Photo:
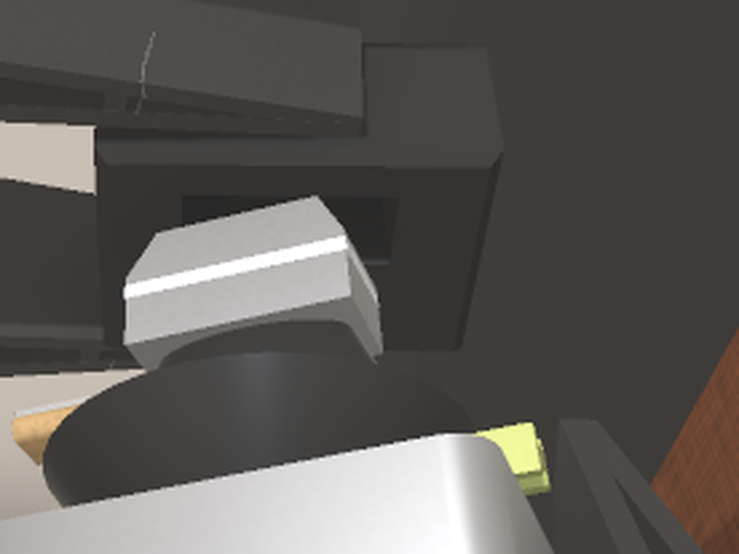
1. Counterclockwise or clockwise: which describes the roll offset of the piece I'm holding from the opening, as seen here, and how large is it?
Counterclockwise, 21°.

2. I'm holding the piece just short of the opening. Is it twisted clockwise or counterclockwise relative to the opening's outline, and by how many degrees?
Counterclockwise, 21 degrees.

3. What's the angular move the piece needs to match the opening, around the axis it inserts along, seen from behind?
21 degrees clockwise

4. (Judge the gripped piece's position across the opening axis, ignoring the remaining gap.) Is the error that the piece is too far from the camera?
No

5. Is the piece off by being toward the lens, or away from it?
Toward the lens, 11.6 mm.

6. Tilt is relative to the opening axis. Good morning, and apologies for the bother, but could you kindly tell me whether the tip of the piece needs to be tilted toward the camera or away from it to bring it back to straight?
Away

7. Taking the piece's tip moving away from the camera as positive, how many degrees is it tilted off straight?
-3°

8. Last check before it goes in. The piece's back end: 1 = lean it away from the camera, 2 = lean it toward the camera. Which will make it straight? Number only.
2

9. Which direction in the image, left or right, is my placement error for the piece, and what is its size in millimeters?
Left, 4.0 mm
